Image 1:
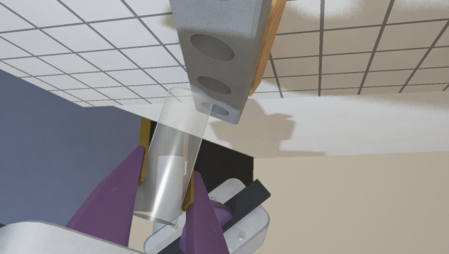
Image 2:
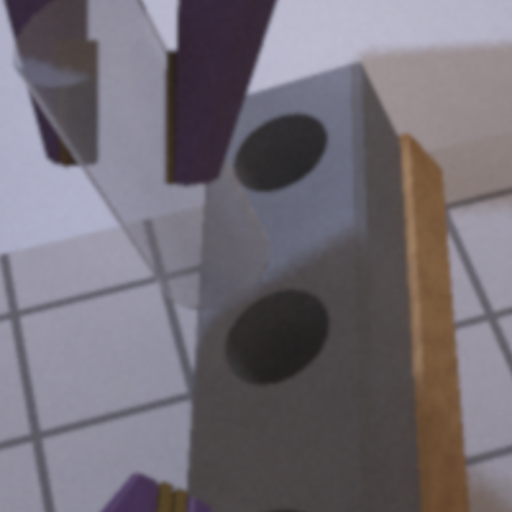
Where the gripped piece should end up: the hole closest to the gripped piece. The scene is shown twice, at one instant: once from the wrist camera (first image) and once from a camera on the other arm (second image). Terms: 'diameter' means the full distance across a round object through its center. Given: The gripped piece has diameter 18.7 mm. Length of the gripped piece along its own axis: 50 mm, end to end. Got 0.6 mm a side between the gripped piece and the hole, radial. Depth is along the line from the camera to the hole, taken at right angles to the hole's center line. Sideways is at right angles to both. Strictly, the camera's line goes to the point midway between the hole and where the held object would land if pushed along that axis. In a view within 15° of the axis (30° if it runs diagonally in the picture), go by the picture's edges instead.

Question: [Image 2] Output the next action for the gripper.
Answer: Swing the gripped piece's tail end 4.2 degrees to the left and 2.9 degrees further from the camera, pivoting on its tip. Shift the gripped piece 1.0 mm to the right and 0.6 mm further from the camera. Then slide it straight in.
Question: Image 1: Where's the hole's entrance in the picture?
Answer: [212, 47]
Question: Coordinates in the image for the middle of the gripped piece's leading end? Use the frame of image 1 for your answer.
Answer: [191, 95]
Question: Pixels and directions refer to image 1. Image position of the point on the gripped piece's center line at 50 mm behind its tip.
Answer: [152, 218]
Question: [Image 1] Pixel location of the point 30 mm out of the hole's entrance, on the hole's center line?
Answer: [185, 112]
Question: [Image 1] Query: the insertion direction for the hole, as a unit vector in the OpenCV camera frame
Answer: [0.35, -0.91, 0.23]
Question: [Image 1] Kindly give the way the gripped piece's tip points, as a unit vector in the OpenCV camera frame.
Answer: [0.27, -0.94, 0.23]
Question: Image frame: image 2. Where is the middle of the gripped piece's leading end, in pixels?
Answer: [216, 265]
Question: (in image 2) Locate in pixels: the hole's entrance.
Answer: [276, 336]
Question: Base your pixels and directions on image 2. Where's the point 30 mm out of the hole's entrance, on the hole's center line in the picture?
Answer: [199, 231]
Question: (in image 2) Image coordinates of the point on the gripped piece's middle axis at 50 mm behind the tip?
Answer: [79, 34]
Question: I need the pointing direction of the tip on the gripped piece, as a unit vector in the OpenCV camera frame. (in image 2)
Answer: [0.25, 0.54, 0.80]
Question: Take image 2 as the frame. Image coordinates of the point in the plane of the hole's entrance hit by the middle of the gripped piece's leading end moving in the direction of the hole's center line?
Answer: [273, 341]
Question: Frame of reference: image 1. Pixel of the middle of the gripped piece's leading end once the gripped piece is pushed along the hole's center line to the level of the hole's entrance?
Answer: [211, 48]
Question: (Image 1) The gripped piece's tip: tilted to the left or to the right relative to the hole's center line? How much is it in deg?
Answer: Left, 5.1 degrees
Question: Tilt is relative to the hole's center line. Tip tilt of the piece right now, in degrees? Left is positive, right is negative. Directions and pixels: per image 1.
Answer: +5.1°
